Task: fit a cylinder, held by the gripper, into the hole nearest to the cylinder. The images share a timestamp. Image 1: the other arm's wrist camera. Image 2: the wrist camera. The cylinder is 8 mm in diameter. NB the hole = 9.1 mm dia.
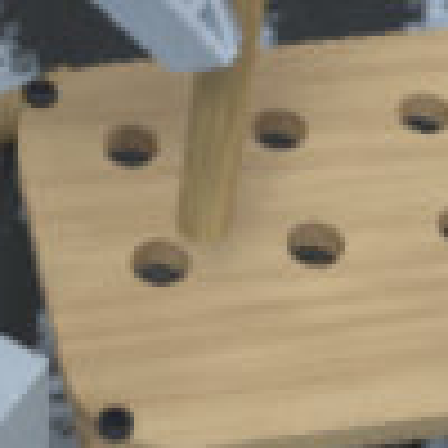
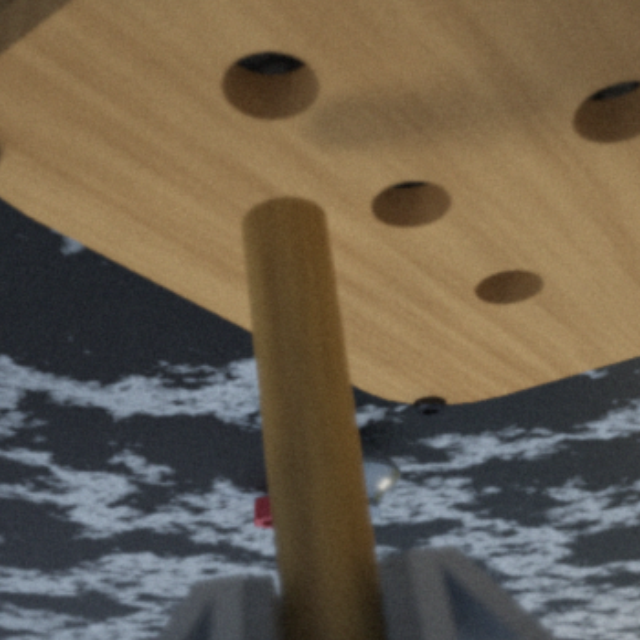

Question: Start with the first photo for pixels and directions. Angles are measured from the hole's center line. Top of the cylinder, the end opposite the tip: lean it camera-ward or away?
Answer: Camera-ward
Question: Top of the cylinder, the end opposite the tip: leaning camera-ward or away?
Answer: Away
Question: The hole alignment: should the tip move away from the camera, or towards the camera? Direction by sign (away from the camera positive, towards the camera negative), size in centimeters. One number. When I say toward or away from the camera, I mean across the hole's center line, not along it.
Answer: 0.14
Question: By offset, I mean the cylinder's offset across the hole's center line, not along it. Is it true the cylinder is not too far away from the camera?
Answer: Yes
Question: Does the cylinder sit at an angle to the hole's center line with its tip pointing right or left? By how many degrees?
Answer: 1 degree left
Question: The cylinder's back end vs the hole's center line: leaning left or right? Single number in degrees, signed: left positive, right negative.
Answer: -1
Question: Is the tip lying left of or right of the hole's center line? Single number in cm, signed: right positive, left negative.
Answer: 0.58
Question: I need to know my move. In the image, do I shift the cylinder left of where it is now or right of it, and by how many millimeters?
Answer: Left of it, 5.8 mm
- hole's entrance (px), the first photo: x=160, y=262
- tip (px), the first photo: x=203, y=225
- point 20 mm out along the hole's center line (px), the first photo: x=168, y=171
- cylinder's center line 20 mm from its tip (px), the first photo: x=217, y=119
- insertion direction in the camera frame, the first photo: [-0.04, 0.53, 0.85]
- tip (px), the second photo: x=284, y=222
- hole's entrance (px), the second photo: x=270, y=87
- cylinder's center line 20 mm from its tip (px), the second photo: x=308, y=418
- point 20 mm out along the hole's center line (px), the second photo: x=272, y=275
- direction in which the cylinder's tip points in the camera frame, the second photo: [-0.13, -0.91, 0.39]
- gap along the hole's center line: 1.09 cm
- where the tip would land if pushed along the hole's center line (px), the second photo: x=282, y=129
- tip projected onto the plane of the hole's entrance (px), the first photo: x=197, y=273
